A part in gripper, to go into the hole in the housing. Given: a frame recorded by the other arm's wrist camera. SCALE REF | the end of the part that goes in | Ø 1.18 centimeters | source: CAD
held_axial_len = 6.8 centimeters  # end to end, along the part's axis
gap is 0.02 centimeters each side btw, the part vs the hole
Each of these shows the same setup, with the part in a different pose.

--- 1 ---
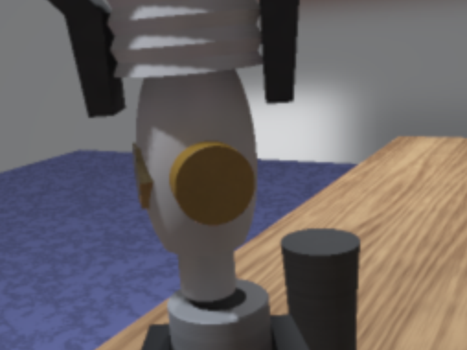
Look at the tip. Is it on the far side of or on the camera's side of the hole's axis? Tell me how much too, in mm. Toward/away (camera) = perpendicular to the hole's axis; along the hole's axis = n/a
0.9 mm to the far side
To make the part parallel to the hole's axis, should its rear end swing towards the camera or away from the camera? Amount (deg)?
0°
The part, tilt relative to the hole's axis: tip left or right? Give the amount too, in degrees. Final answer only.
0°
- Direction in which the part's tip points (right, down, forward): [0.08, 0.97, 0.24]

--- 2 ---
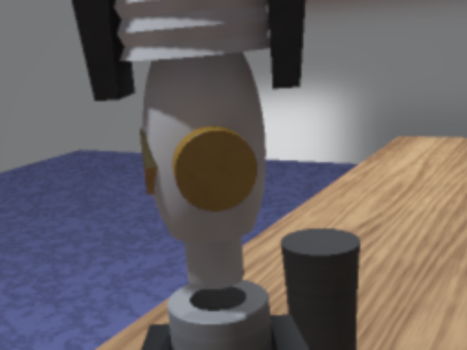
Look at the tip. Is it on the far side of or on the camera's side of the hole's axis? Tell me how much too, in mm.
0.0 mm
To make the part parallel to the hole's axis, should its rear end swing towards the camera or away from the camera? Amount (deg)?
0°
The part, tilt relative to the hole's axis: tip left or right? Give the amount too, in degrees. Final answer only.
0°
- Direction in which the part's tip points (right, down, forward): [0.08, 0.97, 0.24]

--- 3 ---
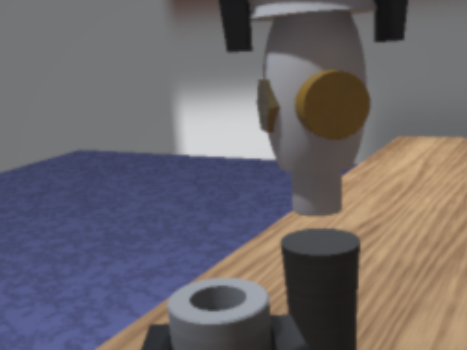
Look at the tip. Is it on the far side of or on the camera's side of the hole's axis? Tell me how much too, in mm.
25.3 mm to the far side
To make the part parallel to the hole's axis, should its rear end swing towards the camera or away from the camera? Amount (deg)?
2° towards
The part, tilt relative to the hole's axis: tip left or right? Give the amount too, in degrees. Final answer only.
1° left
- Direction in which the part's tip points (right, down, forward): [0.07, 0.98, 0.20]

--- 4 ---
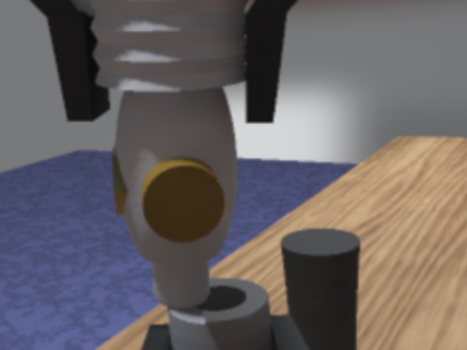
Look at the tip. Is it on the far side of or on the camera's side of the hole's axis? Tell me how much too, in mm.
1.9 mm to the far side
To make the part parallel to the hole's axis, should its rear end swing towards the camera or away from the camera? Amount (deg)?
5° away
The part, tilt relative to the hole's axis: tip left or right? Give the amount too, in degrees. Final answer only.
3° left
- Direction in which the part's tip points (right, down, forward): [0.03, 0.95, 0.31]

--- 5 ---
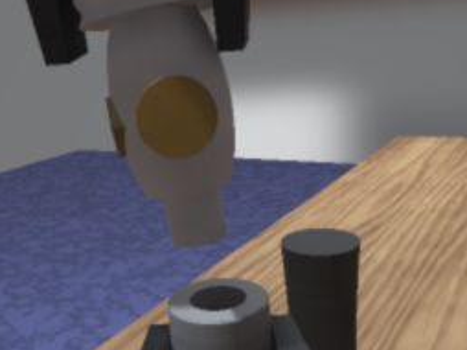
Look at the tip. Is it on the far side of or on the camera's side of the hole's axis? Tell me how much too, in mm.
1.8 mm to the far side
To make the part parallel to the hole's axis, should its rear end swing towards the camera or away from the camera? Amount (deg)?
4° towards
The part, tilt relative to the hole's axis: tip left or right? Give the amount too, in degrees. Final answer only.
7° right
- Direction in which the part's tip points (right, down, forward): [0.20, 0.97, 0.16]

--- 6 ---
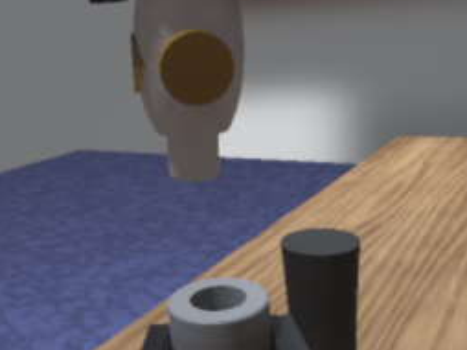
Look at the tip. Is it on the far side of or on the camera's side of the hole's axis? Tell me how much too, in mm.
19.1 mm to the far side
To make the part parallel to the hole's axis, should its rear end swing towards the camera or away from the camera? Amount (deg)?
5° away
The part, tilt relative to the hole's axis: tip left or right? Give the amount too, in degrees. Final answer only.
3° left
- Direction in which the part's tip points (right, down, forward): [0.04, 0.95, 0.32]

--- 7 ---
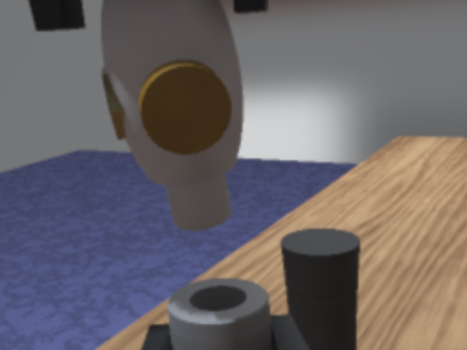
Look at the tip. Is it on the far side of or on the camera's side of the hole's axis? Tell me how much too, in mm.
2.5 mm to the camera's side
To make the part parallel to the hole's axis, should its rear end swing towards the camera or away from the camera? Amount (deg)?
9° away
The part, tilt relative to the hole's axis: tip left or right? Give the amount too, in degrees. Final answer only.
6° right
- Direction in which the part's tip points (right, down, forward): [0.18, 0.91, 0.38]

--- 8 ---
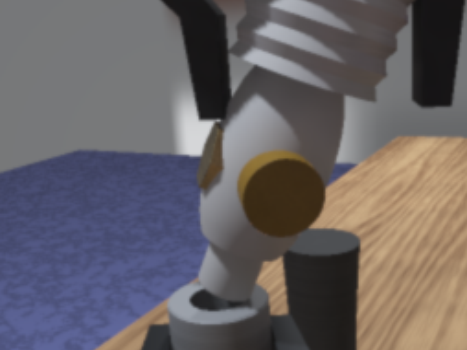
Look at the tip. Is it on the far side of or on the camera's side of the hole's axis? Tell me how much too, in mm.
0.2 mm to the camera's side
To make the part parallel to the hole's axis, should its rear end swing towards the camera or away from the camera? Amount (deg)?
3° away
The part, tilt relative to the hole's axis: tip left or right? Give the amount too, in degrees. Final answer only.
23° left
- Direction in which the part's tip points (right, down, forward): [-0.31, 0.91, 0.27]
